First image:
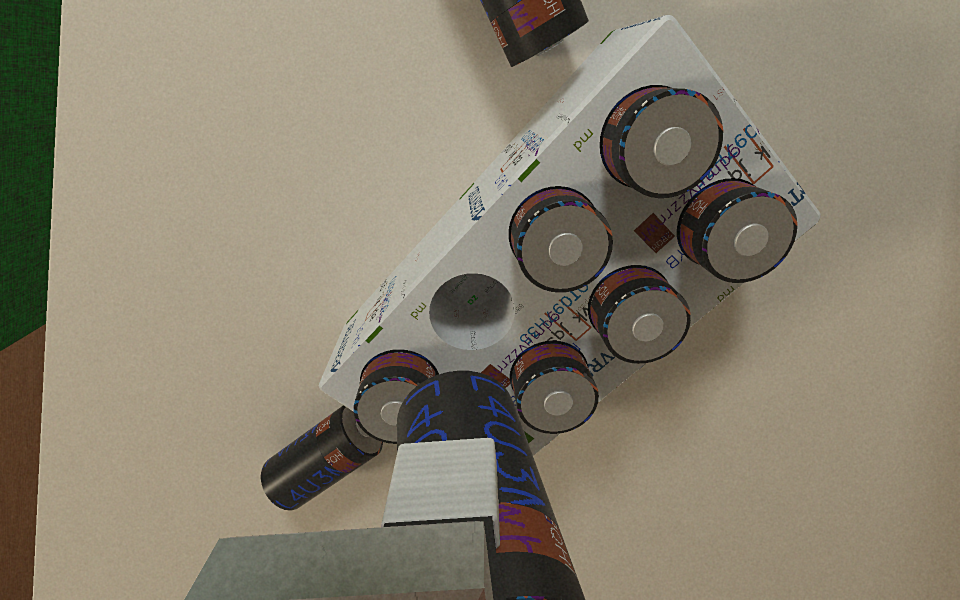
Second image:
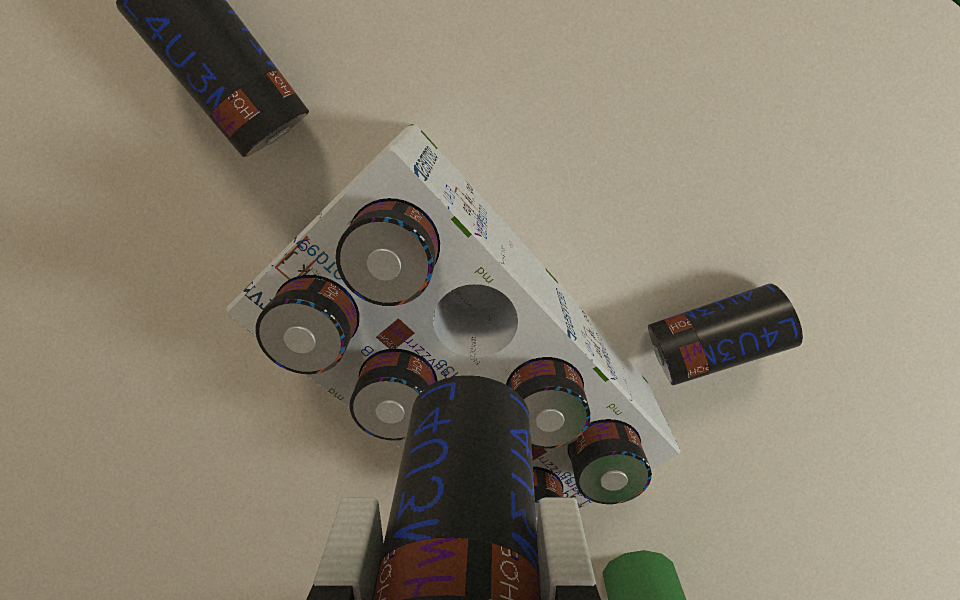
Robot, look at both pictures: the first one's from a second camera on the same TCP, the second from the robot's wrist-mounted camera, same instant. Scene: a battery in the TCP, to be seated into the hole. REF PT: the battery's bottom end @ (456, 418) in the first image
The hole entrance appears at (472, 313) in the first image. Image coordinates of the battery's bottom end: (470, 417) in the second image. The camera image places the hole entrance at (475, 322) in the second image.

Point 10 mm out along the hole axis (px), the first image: (473, 324)
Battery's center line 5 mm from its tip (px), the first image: (458, 431)
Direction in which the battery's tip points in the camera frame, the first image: [-0.17, -0.44, 0.88]
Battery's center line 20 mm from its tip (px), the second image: (465, 480)
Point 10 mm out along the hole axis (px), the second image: (474, 335)
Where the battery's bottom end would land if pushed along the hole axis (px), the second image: (475, 307)
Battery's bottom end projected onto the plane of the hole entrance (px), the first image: (454, 314)

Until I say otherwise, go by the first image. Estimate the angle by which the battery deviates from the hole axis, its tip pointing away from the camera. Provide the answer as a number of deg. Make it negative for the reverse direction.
-1
